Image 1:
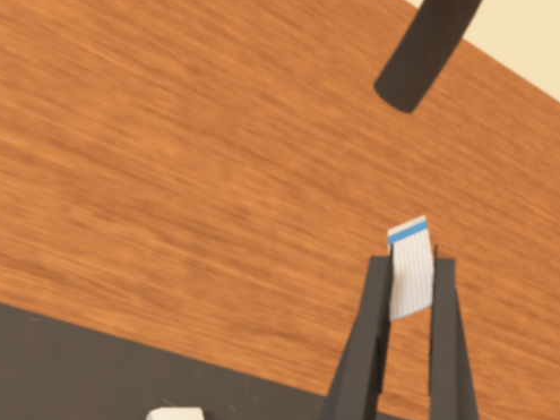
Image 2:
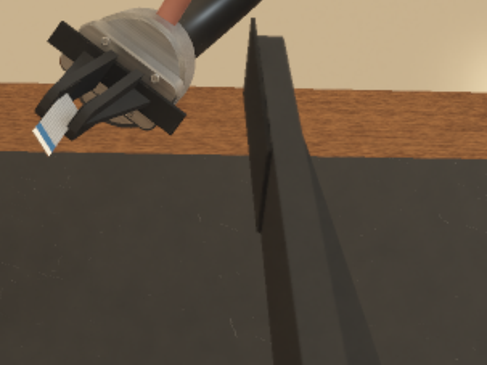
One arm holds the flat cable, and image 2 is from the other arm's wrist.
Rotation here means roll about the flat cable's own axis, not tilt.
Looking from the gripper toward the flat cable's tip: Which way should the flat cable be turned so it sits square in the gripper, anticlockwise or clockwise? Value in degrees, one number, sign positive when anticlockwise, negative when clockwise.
-25
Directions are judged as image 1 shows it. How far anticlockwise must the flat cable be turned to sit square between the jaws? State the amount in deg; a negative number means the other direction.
-25
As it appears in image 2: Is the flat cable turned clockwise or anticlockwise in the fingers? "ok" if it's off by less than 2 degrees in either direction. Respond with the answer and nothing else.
clockwise
